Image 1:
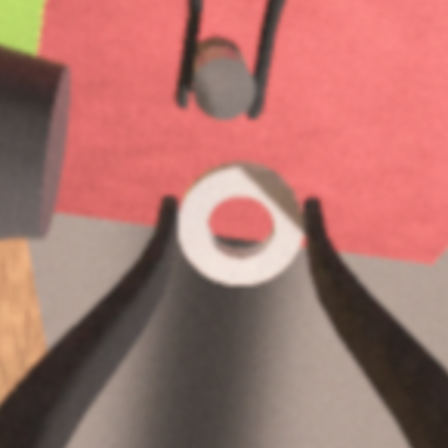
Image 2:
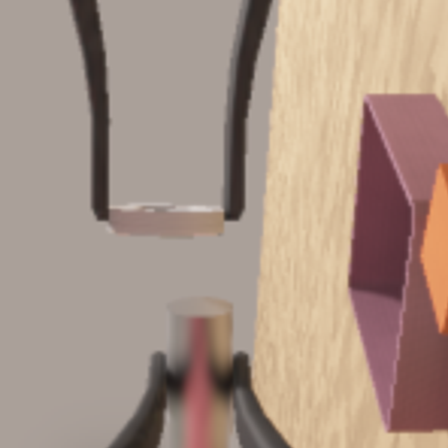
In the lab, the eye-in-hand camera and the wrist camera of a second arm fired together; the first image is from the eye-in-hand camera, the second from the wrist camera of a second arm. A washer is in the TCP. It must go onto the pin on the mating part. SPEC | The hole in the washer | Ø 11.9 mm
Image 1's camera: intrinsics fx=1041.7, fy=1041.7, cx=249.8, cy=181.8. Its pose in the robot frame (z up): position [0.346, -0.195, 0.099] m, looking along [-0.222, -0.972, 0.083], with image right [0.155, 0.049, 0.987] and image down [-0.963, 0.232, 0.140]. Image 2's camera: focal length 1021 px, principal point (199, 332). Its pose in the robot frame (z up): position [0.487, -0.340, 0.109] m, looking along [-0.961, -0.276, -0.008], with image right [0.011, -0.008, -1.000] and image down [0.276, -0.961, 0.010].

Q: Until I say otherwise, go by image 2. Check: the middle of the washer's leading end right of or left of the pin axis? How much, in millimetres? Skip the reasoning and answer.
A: left, 6.0 mm

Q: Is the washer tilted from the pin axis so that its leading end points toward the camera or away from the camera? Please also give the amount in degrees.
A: toward, 8°

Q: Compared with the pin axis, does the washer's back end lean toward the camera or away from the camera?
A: away

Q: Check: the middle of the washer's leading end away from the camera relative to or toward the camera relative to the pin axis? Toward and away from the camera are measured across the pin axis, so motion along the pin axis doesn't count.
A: away

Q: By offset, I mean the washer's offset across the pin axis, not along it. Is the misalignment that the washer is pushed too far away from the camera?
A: Yes
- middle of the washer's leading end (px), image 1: (240, 218)
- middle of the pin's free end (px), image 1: (223, 89)
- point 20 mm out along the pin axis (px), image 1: (226, 101)
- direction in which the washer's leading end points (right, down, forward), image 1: [-0.01, -0.32, 0.95]
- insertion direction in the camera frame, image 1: [-0.05, -0.19, 0.98]
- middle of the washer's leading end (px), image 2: (165, 232)
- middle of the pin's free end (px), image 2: (199, 306)
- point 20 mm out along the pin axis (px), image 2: (199, 189)
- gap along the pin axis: 7.9 mm
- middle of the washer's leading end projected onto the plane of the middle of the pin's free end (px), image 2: (166, 273)
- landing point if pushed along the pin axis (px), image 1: (239, 209)
